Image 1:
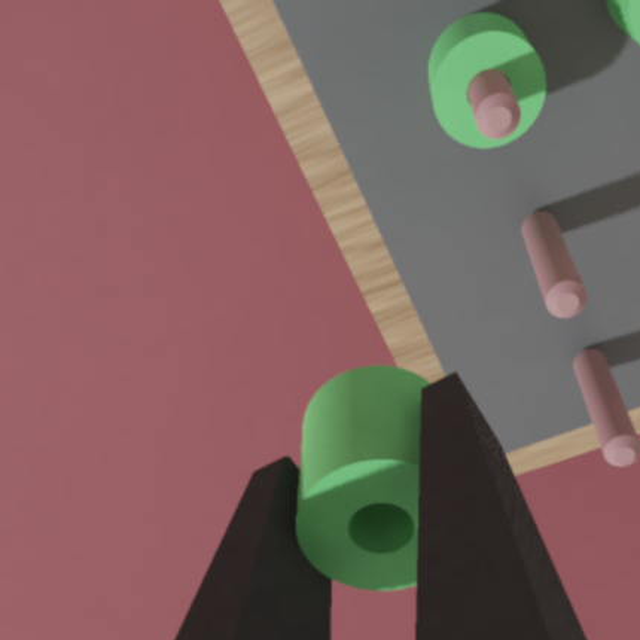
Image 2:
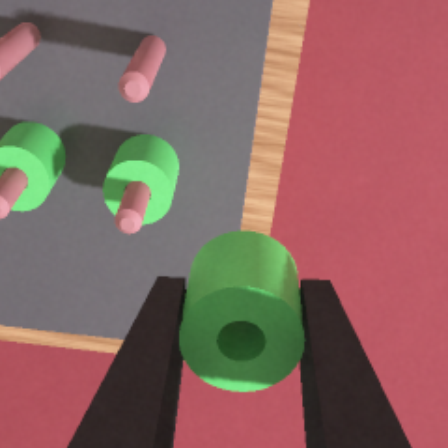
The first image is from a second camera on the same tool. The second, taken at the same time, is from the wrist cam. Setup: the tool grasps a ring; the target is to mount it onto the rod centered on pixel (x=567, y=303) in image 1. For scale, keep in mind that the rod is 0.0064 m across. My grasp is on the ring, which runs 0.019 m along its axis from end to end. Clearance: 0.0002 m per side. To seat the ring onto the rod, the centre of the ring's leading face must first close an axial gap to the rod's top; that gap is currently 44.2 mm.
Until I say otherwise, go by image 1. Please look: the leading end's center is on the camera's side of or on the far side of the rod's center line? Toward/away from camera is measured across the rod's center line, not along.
camera's side
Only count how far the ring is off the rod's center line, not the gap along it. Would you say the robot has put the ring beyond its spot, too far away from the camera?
No
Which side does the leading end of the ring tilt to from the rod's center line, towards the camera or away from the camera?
towards
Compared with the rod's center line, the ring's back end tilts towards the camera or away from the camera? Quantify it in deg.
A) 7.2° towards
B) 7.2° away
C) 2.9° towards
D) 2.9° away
D
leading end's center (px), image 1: (377, 428)
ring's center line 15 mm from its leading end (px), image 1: (380, 507)
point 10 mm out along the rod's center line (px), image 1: (578, 331)
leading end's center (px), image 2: (243, 279)
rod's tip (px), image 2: (132, 89)
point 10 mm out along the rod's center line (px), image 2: (125, 104)
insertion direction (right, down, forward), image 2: [0.08, -0.54, 0.84]
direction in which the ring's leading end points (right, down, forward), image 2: [0.09, -0.50, 0.86]
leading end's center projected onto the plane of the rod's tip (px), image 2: (245, 173)
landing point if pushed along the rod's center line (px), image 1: (380, 281)
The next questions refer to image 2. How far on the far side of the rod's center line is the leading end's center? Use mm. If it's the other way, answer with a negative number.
12
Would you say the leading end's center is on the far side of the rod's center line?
yes
